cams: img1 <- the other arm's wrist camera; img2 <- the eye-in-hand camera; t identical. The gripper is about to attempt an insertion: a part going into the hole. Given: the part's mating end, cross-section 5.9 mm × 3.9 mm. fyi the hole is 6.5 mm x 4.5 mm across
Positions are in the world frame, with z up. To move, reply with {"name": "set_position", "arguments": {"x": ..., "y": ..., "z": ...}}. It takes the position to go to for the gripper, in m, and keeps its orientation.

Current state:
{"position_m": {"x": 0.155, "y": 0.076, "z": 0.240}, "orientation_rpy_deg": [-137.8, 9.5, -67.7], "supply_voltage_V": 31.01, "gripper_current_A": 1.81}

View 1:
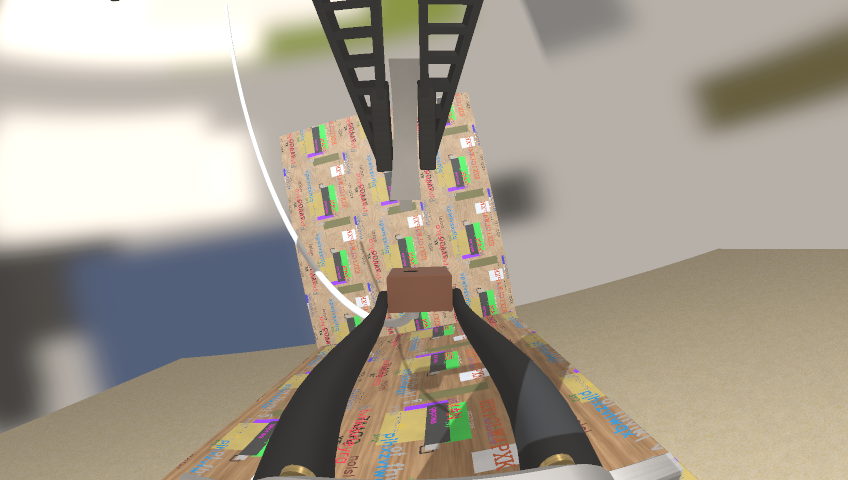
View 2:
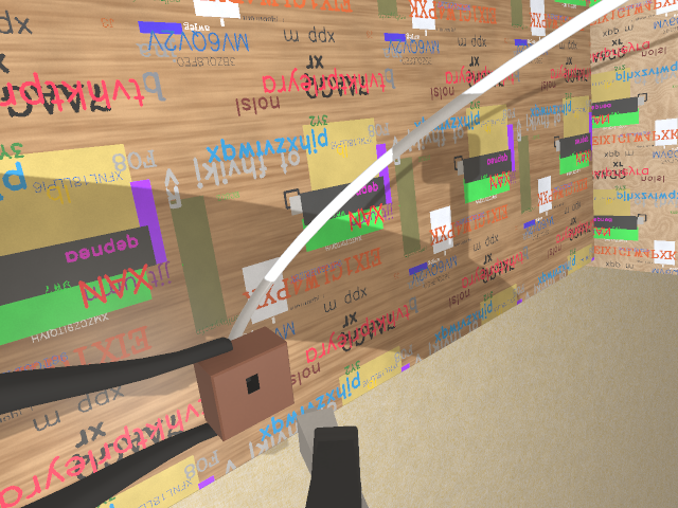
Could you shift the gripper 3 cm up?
{"name": "set_position", "arguments": {"x": 0.155, "y": 0.076, "z": 0.270}}

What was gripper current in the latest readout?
1.81 A
